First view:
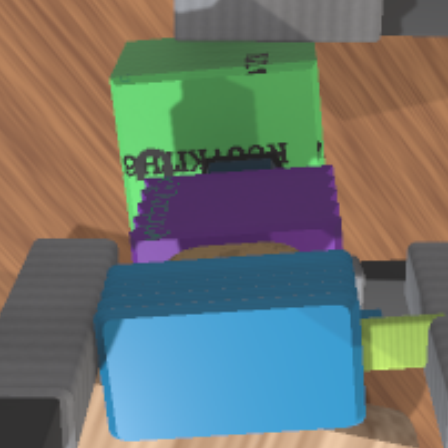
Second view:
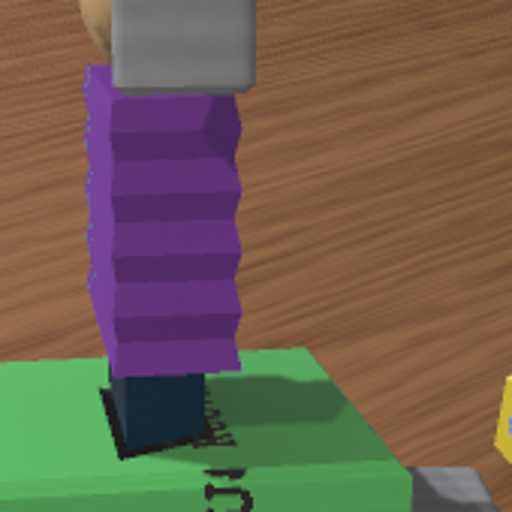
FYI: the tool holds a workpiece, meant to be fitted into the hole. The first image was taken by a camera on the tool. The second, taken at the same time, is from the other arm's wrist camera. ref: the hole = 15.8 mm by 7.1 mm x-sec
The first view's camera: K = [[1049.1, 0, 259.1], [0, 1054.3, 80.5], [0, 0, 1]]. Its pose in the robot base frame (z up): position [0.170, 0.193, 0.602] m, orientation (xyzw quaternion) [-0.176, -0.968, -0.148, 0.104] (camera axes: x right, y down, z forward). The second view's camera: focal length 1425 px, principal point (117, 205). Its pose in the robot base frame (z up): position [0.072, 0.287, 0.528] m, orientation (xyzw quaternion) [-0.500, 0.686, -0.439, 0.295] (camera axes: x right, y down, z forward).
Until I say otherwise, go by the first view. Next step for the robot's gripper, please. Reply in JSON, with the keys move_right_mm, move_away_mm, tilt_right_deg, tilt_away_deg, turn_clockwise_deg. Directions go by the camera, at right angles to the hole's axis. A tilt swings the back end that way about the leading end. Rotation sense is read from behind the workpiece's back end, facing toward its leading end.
{"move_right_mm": 0.2, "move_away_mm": 0.0, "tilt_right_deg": 0, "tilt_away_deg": 0, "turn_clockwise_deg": -1}
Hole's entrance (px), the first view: (243, 178)
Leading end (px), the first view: (242, 179)
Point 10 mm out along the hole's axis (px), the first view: (241, 208)
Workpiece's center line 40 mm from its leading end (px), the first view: (233, 330)
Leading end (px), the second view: (156, 416)
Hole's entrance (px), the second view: (157, 418)
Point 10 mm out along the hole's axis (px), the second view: (155, 290)
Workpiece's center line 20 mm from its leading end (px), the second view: (153, 155)
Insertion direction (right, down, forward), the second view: [0.02, 0.98, 0.19]
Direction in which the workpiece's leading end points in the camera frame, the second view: [0.02, 0.98, 0.19]
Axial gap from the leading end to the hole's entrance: 0.1 mm
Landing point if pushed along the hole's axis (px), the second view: (156, 418)
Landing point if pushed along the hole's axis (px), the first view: (242, 178)
